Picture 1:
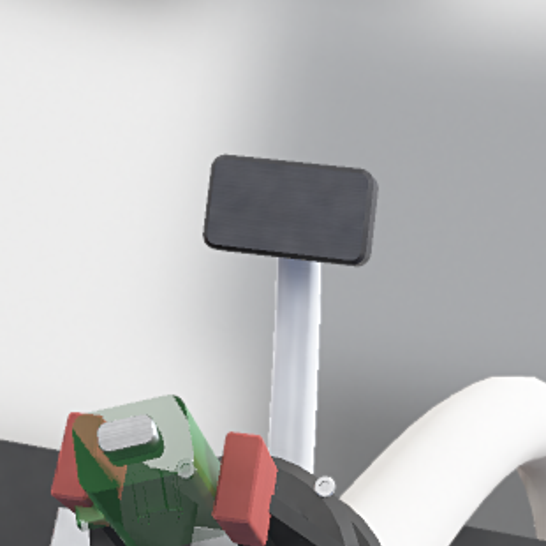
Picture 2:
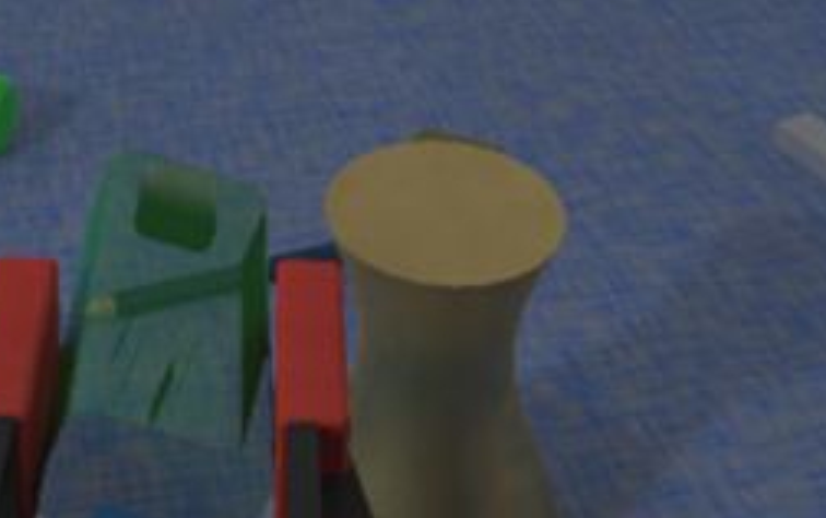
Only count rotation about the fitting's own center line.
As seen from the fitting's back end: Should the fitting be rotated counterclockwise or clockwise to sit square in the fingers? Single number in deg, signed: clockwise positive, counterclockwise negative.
-20.4

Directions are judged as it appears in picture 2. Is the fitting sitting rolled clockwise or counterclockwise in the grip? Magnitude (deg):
20.4° clockwise

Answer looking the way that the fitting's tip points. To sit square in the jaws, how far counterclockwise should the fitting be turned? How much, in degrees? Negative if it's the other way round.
20.4

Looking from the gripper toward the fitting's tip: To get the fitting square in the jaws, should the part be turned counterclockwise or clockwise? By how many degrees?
20.4° counterclockwise
